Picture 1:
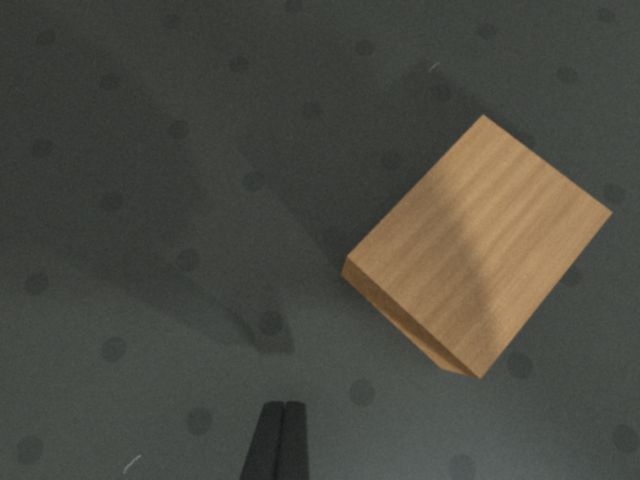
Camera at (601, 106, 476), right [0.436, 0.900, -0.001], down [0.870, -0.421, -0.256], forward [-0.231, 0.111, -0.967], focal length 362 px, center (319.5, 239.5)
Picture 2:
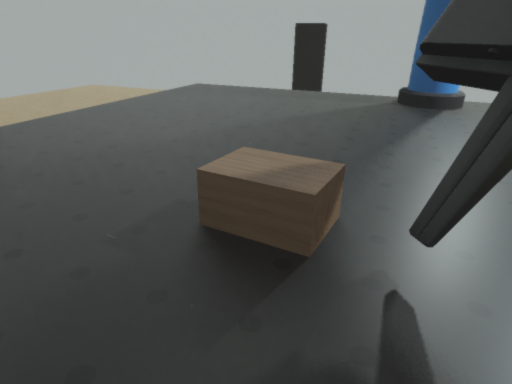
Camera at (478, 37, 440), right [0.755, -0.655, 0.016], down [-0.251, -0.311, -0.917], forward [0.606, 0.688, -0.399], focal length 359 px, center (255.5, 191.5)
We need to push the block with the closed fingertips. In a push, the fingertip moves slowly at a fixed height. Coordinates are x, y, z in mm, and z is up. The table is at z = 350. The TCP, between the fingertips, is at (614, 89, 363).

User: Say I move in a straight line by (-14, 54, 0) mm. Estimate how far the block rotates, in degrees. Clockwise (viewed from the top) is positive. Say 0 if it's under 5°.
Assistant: 0

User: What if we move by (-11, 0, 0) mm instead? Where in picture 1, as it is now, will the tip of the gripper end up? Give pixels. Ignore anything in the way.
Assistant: (269, 369)
